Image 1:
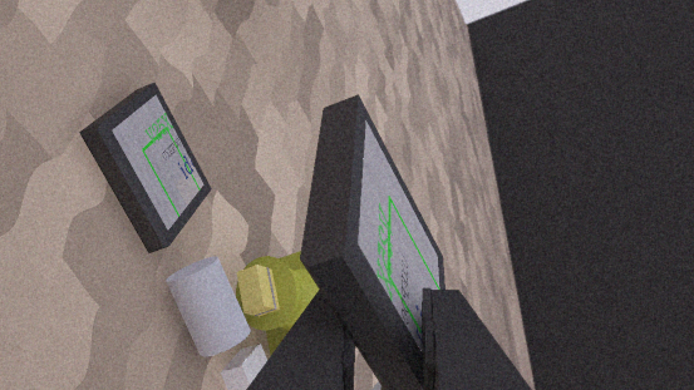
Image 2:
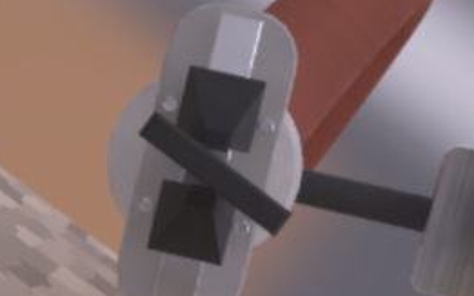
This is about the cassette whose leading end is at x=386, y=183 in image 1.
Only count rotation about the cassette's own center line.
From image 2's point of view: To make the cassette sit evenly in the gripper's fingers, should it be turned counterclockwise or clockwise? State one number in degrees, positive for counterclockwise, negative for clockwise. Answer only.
24
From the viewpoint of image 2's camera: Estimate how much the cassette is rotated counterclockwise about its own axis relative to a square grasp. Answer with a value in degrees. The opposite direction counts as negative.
-24
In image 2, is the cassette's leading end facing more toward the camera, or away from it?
Toward
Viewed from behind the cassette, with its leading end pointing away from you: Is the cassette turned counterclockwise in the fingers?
Yes
